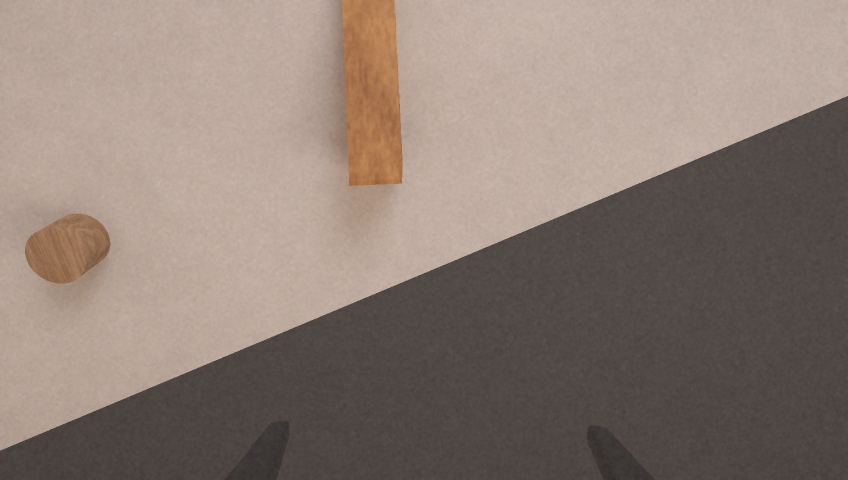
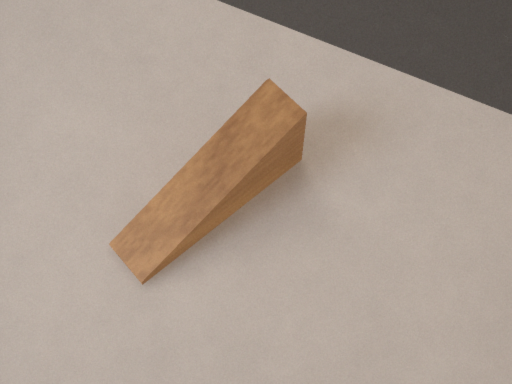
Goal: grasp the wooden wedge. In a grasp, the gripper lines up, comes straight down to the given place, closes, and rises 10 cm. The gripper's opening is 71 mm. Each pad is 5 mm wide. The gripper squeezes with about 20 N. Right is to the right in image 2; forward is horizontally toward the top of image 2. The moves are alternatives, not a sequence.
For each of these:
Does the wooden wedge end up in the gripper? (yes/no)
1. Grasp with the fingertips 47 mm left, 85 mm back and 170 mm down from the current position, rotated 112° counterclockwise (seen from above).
no
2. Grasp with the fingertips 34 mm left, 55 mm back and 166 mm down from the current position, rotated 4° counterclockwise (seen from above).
yes
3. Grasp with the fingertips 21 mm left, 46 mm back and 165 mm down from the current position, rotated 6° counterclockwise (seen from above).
yes
